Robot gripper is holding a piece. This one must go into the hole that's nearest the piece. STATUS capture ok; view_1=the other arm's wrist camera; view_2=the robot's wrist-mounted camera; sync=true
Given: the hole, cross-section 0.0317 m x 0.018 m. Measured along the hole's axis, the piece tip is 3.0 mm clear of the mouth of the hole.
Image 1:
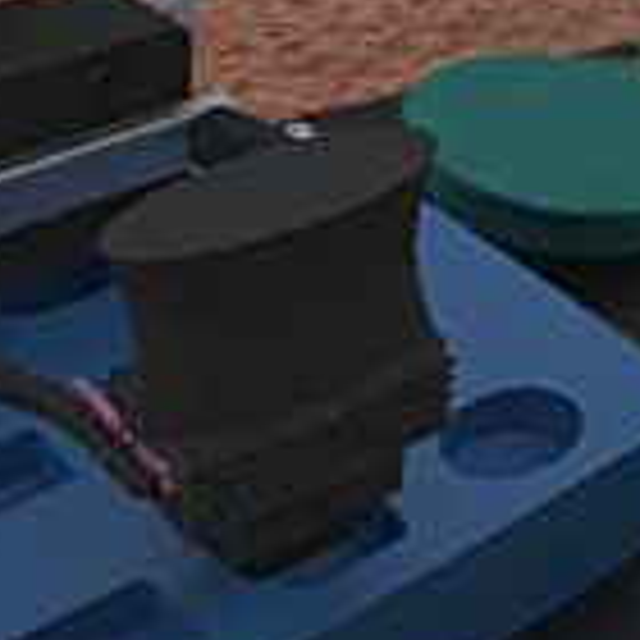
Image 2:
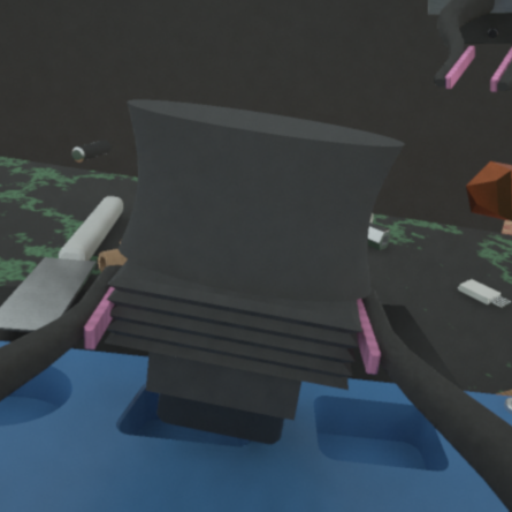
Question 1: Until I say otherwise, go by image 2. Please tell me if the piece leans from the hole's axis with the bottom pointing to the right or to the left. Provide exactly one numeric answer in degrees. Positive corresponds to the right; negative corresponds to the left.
-2

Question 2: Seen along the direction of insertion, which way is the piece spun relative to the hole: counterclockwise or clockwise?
It's spun clockwise.

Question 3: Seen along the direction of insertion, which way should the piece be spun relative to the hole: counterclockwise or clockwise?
It should be spun counterclockwise.

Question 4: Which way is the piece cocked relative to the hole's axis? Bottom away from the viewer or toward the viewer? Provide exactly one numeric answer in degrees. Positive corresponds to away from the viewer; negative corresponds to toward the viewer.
1

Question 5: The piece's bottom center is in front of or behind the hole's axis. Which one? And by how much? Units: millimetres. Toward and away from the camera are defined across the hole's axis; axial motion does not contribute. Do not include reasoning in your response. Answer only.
2.5 mm in front

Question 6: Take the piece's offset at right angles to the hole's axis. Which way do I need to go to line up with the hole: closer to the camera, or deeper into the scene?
Deeper into the scene.
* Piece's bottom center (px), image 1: (283, 534)
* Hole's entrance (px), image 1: (326, 532)
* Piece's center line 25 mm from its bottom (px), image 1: (282, 431)
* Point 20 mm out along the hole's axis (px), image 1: (332, 452)
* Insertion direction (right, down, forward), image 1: [0.02, 0.76, 0.65]
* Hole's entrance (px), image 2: (189, 409)
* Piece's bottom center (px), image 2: (222, 409)
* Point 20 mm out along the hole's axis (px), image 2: (194, 341)
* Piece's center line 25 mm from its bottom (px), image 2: (234, 322)
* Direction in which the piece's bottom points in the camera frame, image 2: [-0.13, 0.95, 0.28]
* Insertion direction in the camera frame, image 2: [-0.10, 0.96, 0.26]
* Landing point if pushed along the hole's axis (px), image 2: (221, 419)
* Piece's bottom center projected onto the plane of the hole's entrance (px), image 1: (283, 545)
